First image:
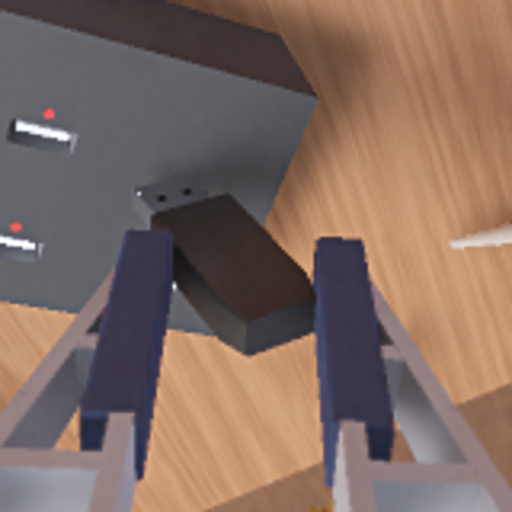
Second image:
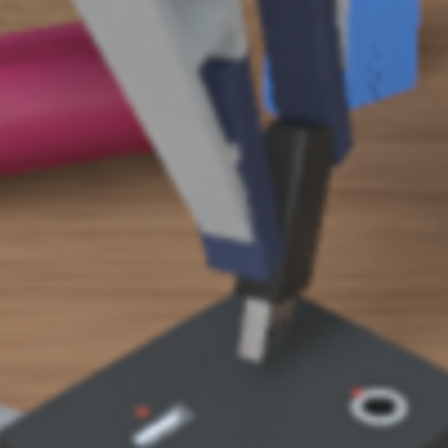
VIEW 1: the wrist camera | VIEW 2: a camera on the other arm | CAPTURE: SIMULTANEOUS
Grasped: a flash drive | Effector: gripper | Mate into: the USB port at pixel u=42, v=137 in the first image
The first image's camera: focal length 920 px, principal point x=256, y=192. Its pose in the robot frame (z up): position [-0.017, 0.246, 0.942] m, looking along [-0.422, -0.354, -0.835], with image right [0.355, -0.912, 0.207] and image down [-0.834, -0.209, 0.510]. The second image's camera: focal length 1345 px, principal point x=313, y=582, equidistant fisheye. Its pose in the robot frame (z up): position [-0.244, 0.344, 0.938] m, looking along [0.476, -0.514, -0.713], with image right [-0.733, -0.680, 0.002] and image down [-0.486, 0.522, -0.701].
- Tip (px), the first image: x=161, y=190
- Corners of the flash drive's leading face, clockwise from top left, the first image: x=132, y=187, x=189, y=173, x=189, y=192, x=132, y=207
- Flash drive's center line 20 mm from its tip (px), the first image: x=210, y=246
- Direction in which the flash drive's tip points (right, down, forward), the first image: [-0.51, -0.50, 0.71]
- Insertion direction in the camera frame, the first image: [-0.21, -0.51, 0.83]
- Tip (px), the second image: x=262, y=351
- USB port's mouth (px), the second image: x=162, y=425
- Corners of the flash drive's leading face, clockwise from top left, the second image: x=237, y=356, x=264, y=340, x=285, y=346, x=259, y=362
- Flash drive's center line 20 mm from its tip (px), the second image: x=279, y=250
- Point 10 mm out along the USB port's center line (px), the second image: x=157, y=381
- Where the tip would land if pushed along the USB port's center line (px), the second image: x=262, y=373
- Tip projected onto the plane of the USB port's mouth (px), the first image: x=158, y=176
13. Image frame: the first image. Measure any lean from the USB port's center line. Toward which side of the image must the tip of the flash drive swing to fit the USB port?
Right
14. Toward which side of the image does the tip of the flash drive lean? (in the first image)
Left
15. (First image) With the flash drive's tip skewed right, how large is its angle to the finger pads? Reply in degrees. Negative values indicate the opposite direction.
-31
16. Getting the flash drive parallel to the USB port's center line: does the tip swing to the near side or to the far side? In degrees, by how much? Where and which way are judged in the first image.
4° to the far side
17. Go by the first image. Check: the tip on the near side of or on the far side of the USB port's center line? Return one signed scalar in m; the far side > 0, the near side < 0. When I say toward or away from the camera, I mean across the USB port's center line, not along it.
+0.0116
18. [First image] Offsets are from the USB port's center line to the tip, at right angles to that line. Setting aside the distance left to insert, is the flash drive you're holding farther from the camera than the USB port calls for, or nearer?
Farther
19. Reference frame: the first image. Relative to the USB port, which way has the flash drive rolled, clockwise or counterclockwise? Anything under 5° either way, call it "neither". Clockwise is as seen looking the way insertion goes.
Counterclockwise
